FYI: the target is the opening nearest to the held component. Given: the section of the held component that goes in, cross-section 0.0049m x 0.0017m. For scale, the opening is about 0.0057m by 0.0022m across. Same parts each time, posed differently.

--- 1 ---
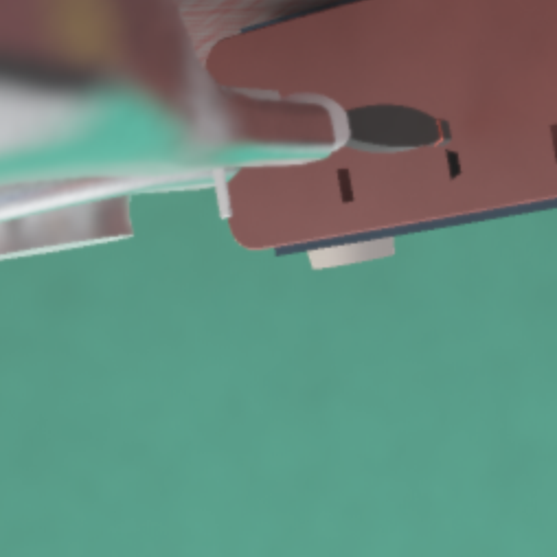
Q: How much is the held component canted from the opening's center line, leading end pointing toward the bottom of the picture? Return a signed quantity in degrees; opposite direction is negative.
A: 0.3
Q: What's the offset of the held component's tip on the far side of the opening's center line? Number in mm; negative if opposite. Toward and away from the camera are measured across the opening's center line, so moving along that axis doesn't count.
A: -0.6
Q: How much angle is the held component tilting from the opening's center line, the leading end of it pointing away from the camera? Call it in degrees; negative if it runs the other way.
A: -5.5

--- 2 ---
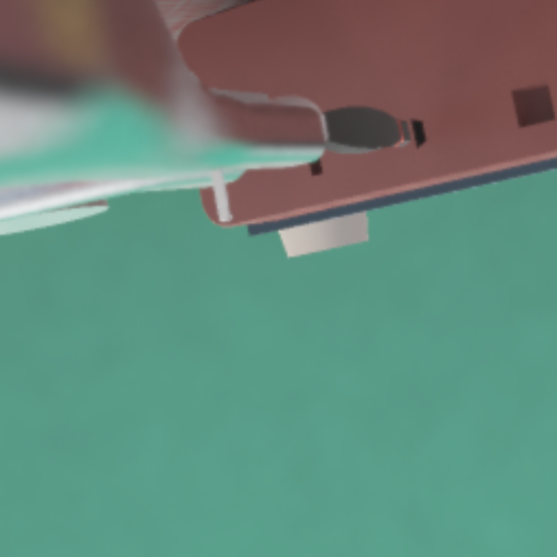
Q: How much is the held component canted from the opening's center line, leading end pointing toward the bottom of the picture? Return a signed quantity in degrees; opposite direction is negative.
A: 0.0
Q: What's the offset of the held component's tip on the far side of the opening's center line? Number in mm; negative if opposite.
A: 0.0
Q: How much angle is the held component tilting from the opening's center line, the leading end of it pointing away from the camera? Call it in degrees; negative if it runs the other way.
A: 0.0

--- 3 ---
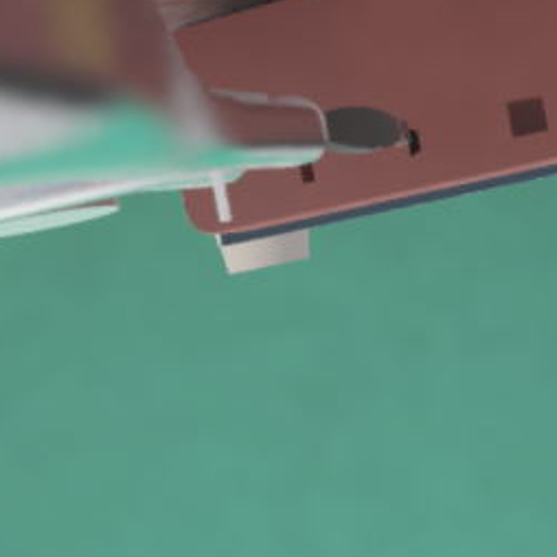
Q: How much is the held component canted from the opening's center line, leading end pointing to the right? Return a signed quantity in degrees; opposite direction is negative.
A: 8.4
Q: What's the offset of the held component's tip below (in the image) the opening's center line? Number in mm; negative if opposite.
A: -1.1
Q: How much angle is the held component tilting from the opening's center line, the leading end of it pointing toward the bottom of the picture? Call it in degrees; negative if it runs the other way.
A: -2.1

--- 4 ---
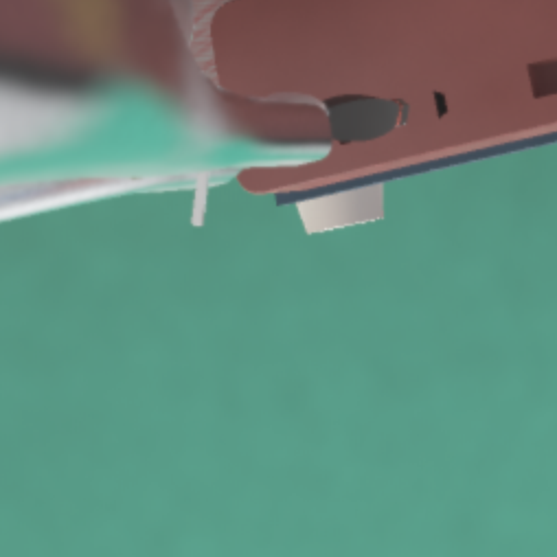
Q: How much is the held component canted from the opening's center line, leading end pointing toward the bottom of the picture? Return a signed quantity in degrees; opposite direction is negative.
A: -3.5
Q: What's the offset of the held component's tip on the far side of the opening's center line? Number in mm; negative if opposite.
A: -1.0
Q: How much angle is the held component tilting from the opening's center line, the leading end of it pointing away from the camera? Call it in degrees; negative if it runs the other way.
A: 0.8

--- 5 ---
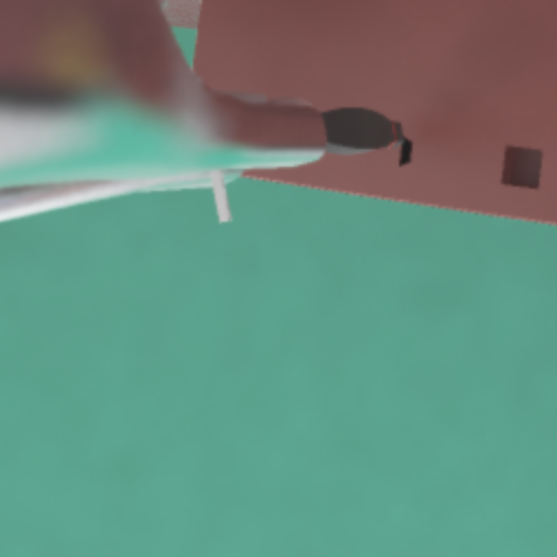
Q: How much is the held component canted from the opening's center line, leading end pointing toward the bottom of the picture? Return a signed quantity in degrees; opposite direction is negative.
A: -0.2
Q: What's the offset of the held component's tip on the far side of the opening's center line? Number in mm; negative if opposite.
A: -0.4
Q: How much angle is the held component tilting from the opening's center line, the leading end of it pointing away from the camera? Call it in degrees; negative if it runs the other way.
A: 2.6

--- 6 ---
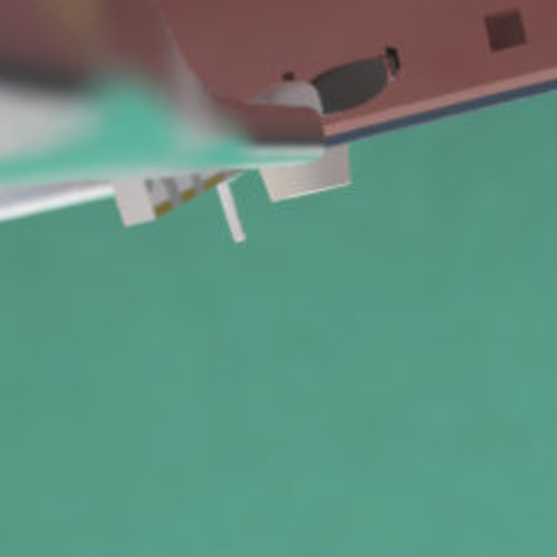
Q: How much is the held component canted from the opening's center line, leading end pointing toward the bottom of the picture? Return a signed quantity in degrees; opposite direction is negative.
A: -10.4
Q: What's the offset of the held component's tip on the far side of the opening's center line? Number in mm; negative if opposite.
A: -3.5
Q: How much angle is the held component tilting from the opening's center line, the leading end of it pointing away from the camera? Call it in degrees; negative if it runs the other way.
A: 3.3
